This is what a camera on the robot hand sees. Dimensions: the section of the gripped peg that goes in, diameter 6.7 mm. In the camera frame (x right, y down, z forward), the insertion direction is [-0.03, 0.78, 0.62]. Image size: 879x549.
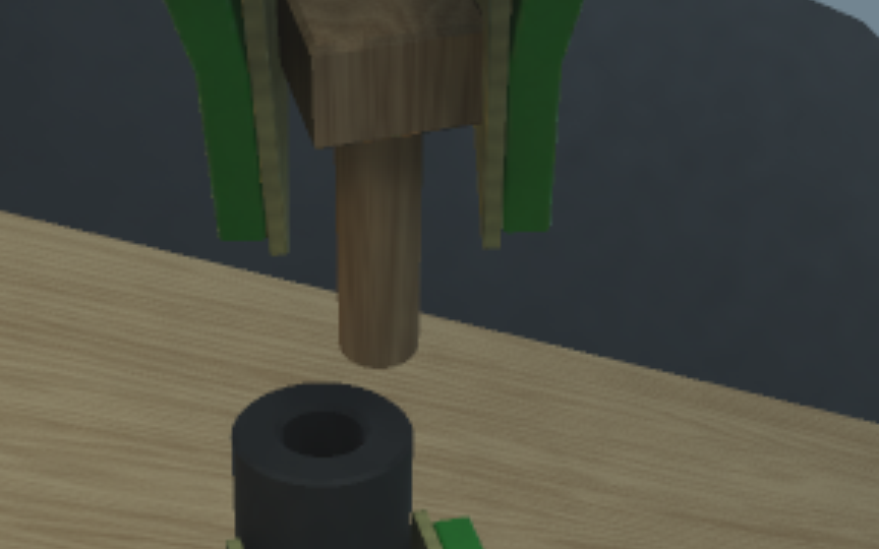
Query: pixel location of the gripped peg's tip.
(378, 341)
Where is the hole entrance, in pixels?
(322, 429)
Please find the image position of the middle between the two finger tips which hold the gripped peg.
(382, 170)
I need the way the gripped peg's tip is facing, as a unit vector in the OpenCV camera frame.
[-0.02, 0.66, 0.75]
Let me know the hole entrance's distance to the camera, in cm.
16.4 cm
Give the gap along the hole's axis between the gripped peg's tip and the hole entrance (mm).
9 mm
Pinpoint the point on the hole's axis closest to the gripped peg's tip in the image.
(321, 335)
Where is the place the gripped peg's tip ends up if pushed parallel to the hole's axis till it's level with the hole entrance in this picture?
(377, 435)
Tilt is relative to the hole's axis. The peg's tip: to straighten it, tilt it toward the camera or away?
Toward, by 10°.
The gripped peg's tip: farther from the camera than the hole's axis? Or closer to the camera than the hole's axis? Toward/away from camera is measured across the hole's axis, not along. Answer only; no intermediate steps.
closer
